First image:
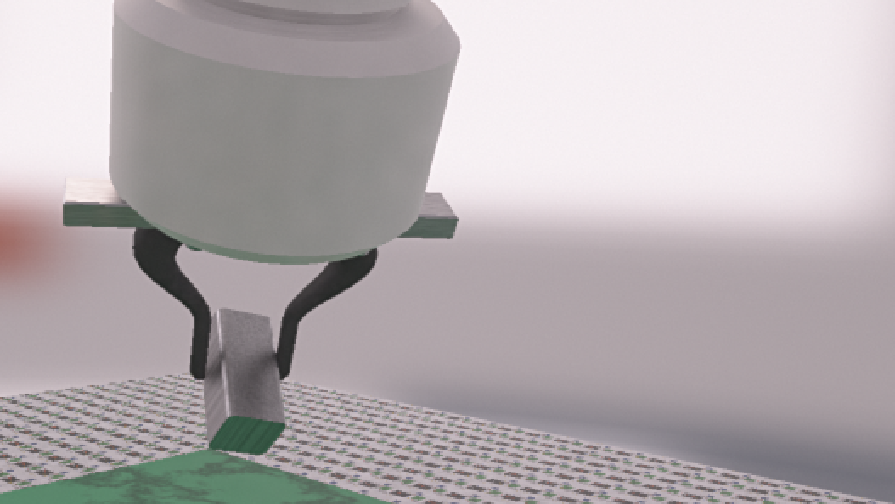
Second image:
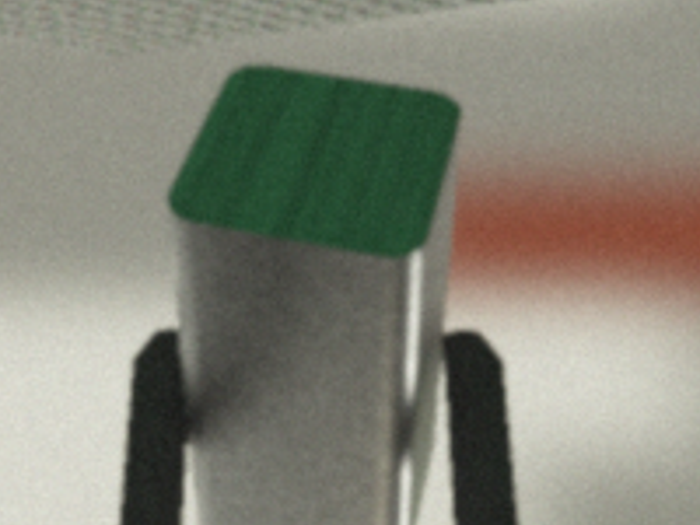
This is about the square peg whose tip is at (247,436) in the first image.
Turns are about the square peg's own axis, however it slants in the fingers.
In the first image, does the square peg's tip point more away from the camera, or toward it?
toward
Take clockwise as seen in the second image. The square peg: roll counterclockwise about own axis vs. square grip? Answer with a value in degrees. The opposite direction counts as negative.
-14.4
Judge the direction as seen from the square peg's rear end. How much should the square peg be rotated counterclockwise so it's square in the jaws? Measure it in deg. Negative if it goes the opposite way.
-14.4
